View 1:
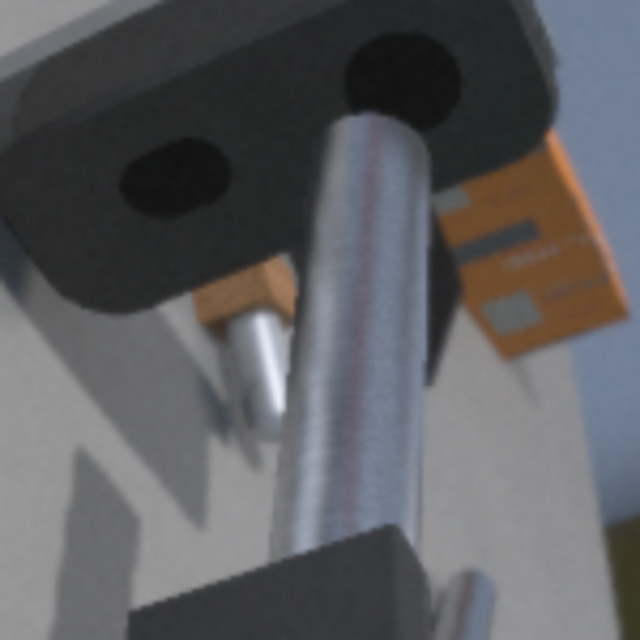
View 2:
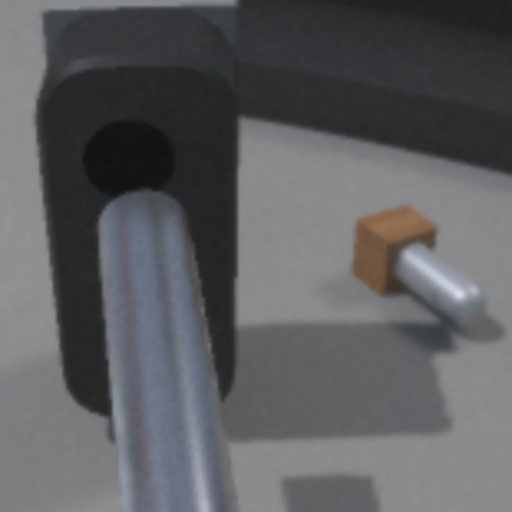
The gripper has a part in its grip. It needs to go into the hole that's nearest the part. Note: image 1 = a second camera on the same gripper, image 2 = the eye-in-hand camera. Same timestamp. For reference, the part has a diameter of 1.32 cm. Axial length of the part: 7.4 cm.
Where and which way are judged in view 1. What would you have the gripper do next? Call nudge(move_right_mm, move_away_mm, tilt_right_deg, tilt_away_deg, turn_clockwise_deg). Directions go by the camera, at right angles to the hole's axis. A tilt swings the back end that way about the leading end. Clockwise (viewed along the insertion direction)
nudge(4.5, -3.8, 5, -8, 0)
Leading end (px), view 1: [369, 161]
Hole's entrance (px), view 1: [402, 84]
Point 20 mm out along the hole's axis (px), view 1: [413, 171]
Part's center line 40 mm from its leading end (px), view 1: [352, 435]
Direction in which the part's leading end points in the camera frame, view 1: [0.07, -0.83, 0.56]
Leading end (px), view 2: [143, 226]
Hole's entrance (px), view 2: [129, 161]
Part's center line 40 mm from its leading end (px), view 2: [170, 433]
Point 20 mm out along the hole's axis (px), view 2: [123, 228]
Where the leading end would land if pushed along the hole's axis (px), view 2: [145, 192]
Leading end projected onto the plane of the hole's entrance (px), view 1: [366, 116]

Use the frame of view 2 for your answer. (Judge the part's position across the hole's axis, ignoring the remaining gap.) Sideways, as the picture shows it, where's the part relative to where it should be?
Too far right

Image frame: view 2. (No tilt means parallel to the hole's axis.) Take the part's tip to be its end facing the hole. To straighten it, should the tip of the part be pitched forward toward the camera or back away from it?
The tip should be pitched back away from the camera.

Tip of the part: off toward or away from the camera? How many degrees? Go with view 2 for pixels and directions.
Toward, 7°
